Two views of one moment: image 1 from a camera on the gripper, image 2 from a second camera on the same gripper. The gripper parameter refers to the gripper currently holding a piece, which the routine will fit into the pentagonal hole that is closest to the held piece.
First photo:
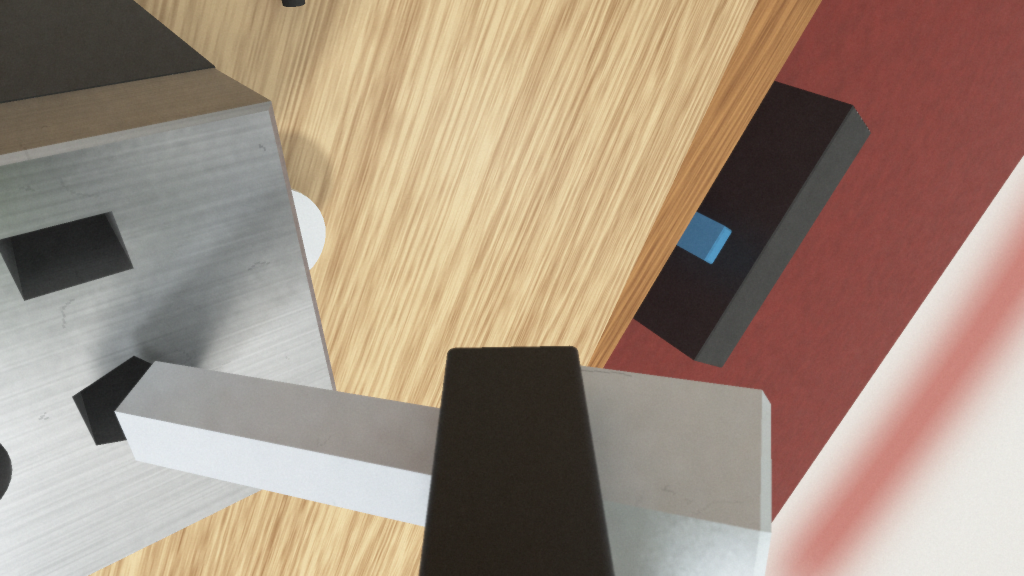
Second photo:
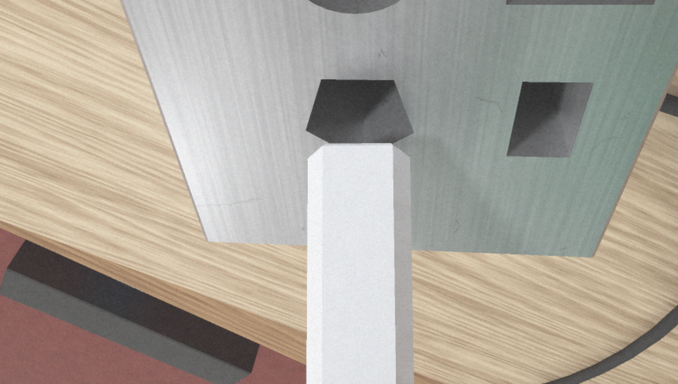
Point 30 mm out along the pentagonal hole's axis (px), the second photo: (337, 322)
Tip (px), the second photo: (358, 152)
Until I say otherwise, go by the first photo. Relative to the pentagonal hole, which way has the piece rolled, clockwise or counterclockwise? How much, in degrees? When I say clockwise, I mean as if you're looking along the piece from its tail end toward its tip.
Clockwise, 2 degrees
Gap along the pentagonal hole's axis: 4.0 mm
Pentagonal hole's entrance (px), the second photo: (358, 118)
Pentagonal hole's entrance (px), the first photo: (132, 402)
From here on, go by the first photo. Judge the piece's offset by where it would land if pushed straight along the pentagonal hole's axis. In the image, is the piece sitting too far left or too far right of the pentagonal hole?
Right
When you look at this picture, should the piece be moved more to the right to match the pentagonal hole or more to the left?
left
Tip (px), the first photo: (156, 409)
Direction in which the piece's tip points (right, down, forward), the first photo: [-0.94, -0.09, 0.31]
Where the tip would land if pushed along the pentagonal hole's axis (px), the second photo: (360, 131)
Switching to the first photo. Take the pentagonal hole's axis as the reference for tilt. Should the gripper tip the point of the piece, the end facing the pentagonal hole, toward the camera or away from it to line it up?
Toward the camera
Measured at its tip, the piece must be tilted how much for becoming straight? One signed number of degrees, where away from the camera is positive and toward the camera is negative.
-4°
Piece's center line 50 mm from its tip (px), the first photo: (491, 474)
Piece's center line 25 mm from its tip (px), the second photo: (359, 352)
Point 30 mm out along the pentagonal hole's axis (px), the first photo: (187, 542)
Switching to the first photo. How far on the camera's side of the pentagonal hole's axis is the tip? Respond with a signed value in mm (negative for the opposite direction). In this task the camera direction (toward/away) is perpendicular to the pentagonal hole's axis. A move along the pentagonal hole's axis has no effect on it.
0.2
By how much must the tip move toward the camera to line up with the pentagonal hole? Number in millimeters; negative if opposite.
-0.2
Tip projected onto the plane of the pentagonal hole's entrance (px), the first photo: (150, 395)
